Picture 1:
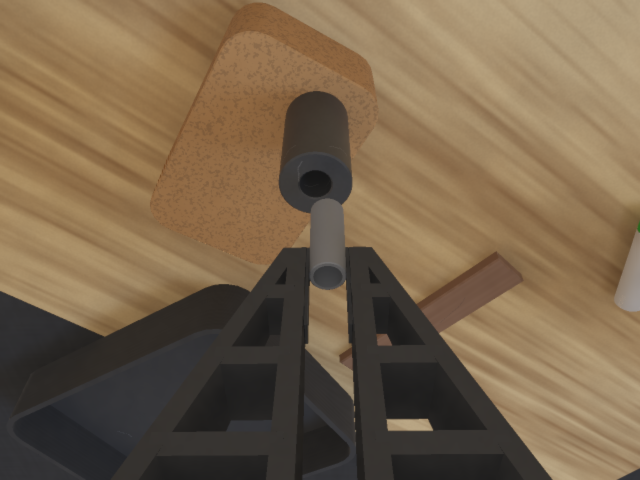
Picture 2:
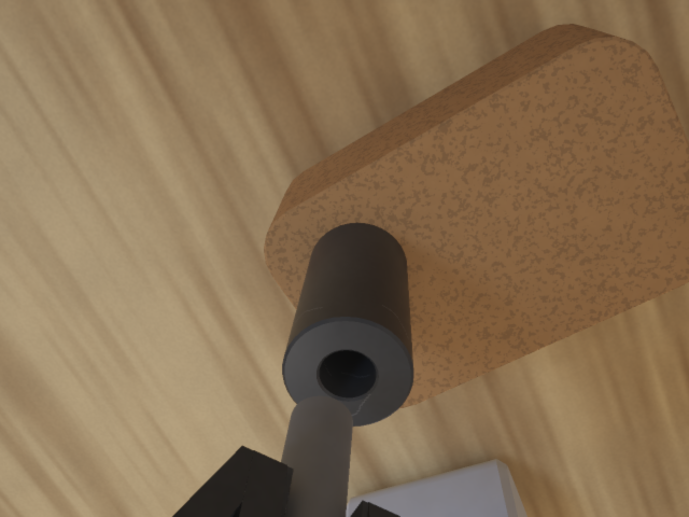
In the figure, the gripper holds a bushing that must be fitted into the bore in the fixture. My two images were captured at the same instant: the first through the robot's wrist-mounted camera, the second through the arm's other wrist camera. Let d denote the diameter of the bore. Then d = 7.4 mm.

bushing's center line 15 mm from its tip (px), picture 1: (327, 257)
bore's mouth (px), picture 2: (347, 375)
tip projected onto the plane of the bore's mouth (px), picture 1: (326, 184)
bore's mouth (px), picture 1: (315, 184)
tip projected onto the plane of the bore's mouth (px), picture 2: (329, 367)
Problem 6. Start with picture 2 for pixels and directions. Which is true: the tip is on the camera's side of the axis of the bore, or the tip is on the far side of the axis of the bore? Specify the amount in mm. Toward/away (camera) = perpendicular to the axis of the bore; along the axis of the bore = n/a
camera's side, 1.0 mm
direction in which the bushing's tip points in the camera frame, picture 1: [0.00, -0.62, 0.79]
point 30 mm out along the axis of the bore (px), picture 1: (314, 272)
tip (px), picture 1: (327, 212)
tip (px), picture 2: (321, 421)
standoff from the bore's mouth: 10.6 mm
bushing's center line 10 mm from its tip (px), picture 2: (311, 488)
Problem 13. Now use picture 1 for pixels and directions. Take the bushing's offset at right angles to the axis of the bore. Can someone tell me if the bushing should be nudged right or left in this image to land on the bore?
It should be nudged left.
